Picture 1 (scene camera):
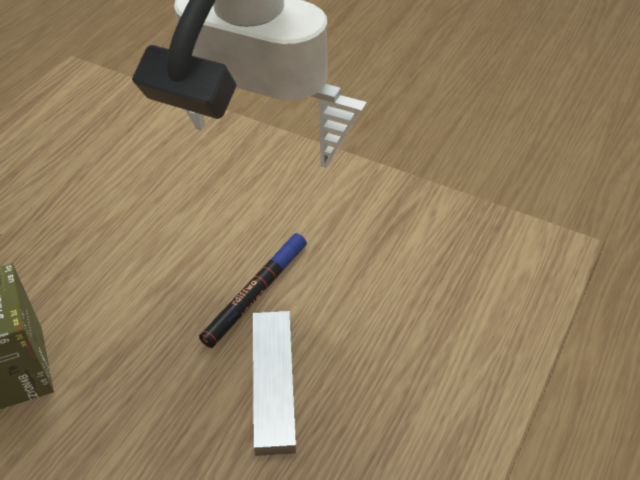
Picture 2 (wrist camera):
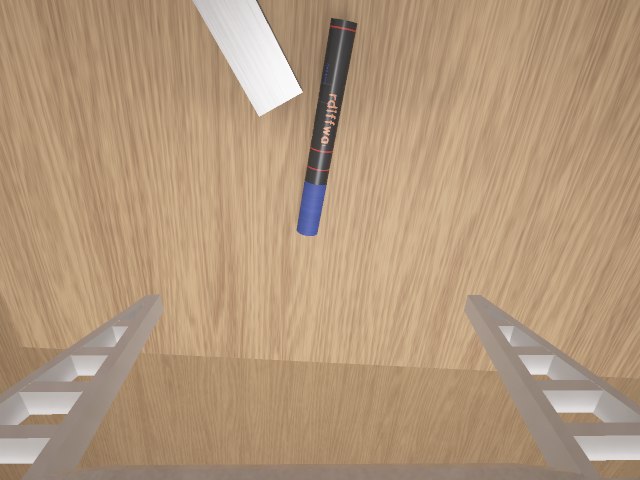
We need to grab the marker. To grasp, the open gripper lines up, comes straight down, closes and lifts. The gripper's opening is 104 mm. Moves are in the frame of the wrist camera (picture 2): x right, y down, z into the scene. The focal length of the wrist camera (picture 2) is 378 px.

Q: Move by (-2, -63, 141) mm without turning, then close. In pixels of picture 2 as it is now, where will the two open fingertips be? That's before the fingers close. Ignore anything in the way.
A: (241, 181) and (386, 182)

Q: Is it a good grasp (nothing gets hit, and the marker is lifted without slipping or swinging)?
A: Yes
